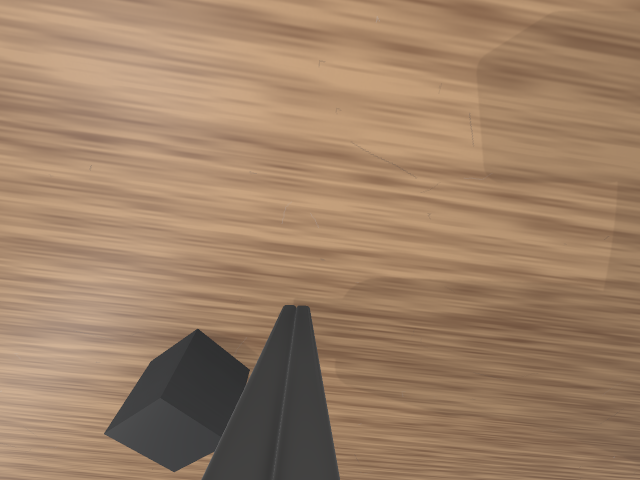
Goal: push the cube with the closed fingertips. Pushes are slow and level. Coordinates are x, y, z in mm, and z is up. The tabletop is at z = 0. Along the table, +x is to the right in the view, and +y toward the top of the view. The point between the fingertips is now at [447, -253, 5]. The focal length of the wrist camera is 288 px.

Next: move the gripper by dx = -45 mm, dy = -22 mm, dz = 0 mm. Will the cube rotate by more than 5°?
Yes

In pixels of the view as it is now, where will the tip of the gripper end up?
[199, 348]

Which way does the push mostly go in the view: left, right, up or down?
left

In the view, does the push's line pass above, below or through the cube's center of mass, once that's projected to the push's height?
Above it

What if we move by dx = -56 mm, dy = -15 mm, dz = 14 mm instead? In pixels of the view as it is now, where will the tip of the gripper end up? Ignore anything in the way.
[153, 363]

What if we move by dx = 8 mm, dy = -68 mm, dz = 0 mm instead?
[315, 414]

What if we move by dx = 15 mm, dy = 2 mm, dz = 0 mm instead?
[332, 305]
